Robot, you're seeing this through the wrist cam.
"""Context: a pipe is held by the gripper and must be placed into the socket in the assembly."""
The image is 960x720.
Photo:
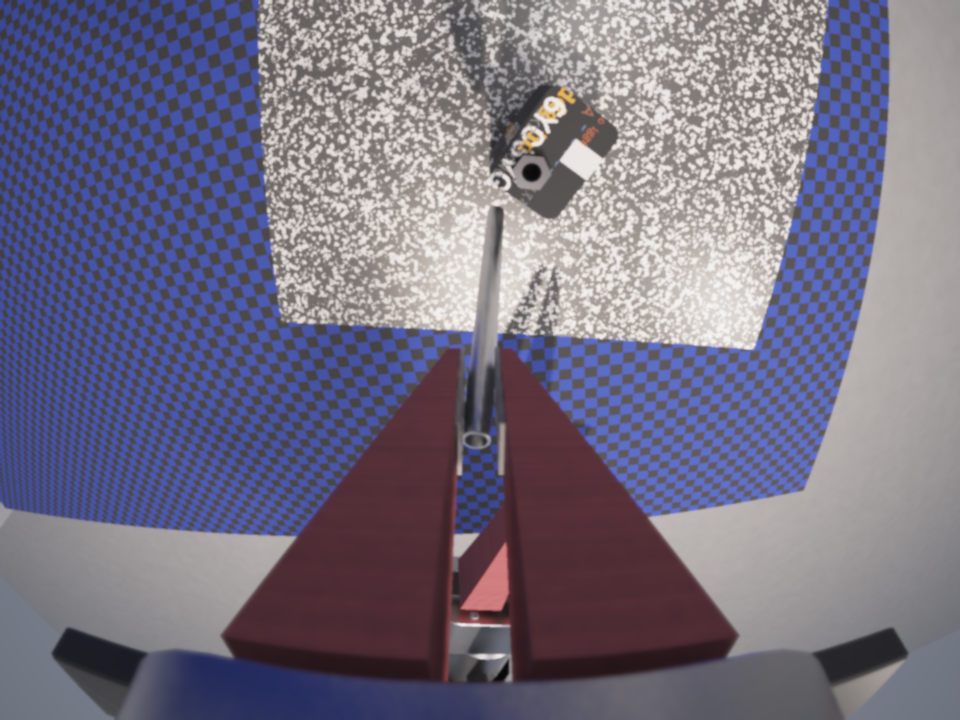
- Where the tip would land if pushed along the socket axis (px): x=495, y=208
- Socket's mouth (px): x=531, y=172
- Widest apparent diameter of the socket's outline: 19 px
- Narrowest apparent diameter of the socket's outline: 18 px
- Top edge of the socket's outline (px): x=532, y=163

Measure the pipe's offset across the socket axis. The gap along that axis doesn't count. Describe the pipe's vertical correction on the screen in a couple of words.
Move it up

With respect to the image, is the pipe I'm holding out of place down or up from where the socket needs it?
down
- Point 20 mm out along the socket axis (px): x=535, y=182
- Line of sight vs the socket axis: 11°
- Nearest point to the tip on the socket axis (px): x=533, y=176

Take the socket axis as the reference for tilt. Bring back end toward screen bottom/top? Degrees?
Toward screen top, 14°

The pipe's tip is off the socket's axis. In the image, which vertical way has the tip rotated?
Up

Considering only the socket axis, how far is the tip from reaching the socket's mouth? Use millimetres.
Unclear when looking along the axis: probably 3 to 26 mm. A side view would settle it.
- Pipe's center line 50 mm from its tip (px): x=489, y=285
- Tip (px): x=495, y=213
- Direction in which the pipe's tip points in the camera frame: [0.07, -0.71, 0.70]
